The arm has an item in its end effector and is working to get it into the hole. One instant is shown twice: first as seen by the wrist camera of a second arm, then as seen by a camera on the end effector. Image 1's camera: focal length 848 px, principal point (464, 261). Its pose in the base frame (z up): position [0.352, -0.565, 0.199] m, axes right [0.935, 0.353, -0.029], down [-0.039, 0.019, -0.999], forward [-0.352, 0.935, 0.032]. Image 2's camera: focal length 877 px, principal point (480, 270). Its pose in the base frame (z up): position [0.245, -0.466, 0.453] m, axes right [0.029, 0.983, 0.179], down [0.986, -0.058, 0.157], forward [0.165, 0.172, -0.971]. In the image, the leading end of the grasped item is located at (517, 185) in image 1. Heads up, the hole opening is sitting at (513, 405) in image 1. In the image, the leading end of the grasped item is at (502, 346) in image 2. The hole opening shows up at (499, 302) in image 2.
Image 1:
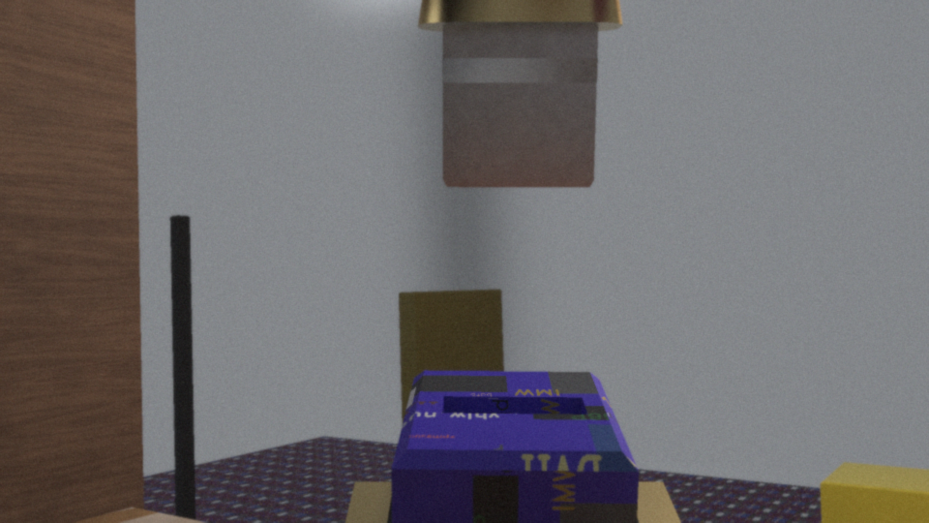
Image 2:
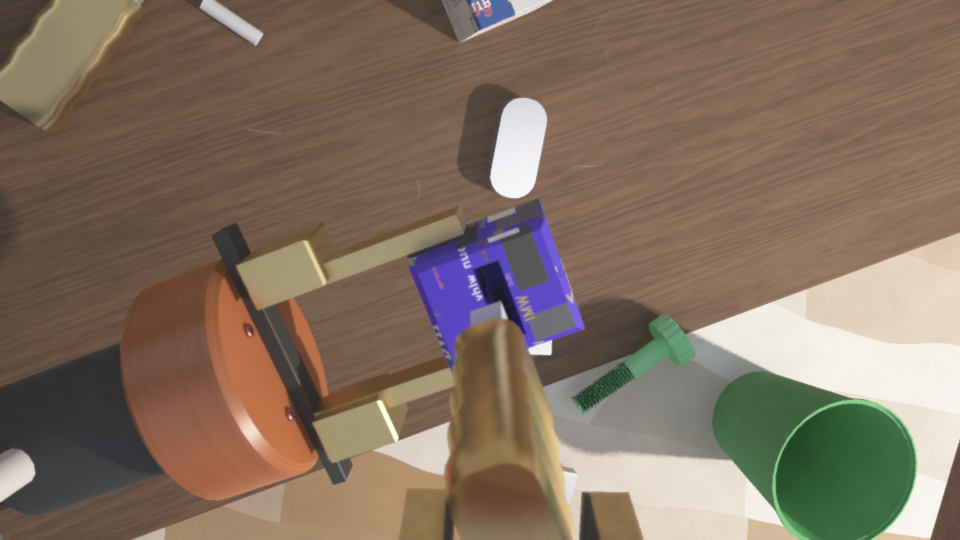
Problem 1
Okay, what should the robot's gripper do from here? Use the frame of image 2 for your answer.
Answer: It's lined up and straight, so slide it straight in.

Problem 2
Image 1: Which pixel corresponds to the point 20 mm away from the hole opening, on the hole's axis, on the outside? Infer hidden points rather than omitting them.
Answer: (515, 302)

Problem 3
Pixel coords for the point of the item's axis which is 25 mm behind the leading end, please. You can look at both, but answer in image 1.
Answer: (519, 43)

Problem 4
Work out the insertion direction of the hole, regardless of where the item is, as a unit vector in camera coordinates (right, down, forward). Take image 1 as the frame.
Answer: [0.00, 0.98, 0.18]

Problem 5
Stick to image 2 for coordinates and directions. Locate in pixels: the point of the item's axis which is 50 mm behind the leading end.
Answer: (507, 423)

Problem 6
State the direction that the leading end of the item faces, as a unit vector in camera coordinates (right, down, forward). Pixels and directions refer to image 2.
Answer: [0.00, -0.26, 0.96]

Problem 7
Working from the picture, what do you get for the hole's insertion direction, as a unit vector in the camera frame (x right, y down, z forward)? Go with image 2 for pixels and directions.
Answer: [0.01, -0.27, 0.96]

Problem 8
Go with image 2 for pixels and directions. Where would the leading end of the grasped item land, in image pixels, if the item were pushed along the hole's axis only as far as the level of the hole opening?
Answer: (499, 302)

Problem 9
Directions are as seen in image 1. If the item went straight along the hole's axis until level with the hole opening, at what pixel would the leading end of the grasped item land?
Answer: (514, 404)
